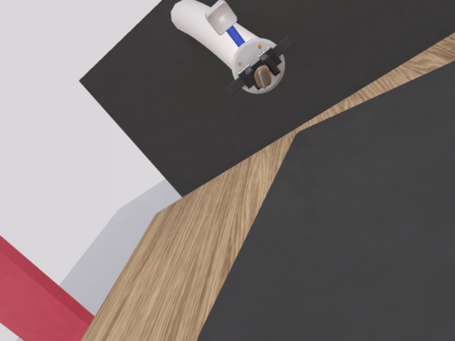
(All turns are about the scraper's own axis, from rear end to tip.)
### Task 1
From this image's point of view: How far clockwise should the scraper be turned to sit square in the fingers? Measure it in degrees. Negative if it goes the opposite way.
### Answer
-18.5
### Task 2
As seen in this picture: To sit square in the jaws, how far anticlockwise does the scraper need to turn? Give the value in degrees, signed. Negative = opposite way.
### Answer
18.5
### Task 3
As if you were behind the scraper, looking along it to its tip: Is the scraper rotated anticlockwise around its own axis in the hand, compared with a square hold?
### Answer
Yes
